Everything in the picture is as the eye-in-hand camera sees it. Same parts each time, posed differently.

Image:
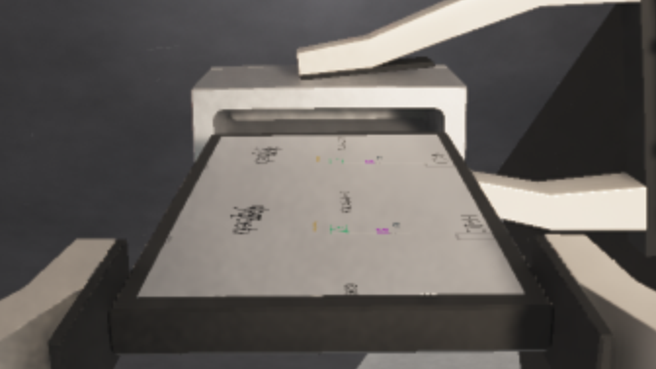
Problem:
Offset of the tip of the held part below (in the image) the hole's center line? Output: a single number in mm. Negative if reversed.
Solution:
0
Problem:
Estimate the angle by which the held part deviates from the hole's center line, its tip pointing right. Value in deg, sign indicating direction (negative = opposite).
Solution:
0.0
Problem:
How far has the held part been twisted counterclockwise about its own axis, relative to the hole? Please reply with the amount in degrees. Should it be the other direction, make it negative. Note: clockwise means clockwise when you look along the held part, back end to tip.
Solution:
0.0
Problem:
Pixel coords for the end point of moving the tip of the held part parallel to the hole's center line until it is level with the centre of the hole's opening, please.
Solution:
(329, 127)
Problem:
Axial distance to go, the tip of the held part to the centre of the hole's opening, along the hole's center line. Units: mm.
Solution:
Hard to tell when looking along the axis: roughly 8 to 38 mm. A side view would settle it.

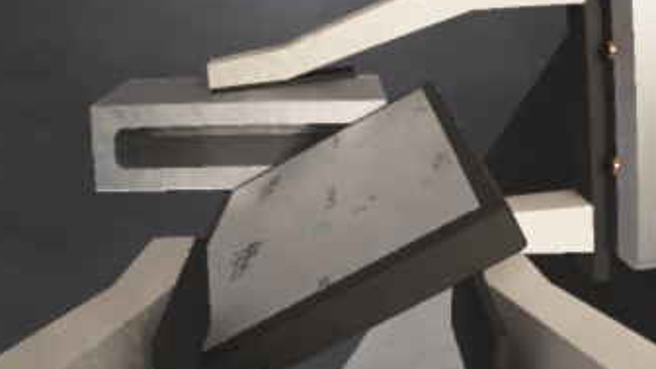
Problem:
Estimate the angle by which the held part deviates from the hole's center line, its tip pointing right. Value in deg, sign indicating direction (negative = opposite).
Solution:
1.4
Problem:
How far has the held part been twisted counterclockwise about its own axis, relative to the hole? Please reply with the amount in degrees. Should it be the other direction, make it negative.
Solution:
29.0
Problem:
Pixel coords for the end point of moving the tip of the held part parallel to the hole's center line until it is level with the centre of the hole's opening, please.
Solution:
(333, 145)
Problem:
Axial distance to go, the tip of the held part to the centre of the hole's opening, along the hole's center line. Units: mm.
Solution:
Hard to tell when looking along the axis: roughly 0 to 13 mm. A side view would settle it.

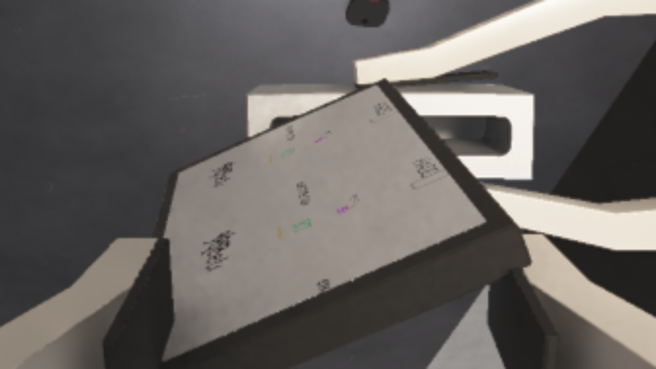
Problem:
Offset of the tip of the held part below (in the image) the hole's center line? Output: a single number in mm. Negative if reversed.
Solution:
-1
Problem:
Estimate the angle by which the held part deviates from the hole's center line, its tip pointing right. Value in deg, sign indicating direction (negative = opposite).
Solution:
-4.8
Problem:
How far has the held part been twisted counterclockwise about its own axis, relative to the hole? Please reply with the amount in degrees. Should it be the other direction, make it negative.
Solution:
23.0
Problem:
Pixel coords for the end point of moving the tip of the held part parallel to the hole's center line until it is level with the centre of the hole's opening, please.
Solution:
(283, 132)
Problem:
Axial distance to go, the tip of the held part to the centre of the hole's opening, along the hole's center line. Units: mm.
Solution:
Hard to tell when looking along the axis: roughly 0 to 23 mm. A side view would settle it.

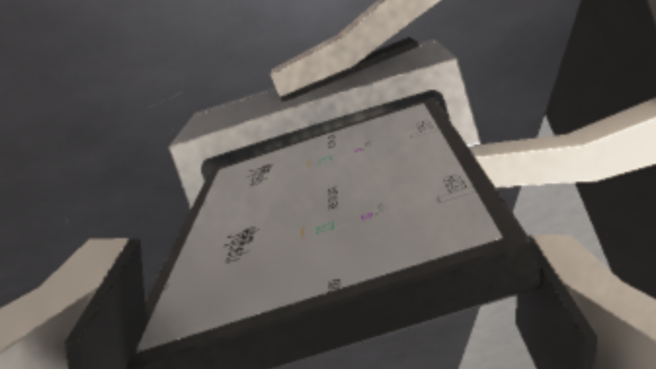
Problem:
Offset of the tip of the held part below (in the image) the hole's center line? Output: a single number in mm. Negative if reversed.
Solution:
0
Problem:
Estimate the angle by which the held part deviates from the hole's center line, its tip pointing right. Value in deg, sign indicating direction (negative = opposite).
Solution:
0.0
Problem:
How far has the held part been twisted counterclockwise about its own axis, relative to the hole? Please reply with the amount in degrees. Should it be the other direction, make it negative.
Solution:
1.0
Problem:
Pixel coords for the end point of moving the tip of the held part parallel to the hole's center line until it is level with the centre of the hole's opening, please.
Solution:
(324, 145)
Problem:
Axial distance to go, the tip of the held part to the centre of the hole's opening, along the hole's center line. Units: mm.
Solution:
Hard to tell when looking along the axis: roughly 0 to 11 mm. A side view would settle it.
